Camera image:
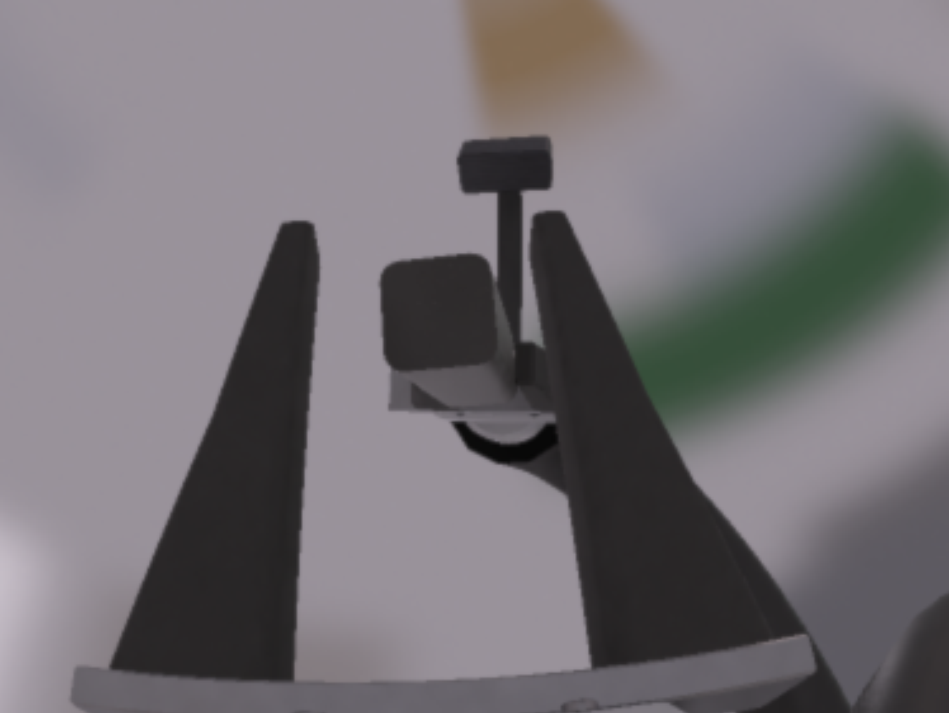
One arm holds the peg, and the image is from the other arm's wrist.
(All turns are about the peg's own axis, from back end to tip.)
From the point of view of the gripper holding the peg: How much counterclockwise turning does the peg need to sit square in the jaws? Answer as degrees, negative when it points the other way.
+6
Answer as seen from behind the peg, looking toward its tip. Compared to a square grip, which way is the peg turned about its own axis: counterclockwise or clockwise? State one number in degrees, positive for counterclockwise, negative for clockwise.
-6
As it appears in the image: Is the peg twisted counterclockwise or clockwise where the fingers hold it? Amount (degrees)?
counterclockwise, 6 deg
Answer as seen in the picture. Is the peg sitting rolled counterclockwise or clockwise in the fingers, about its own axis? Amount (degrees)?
counterclockwise, 6 deg
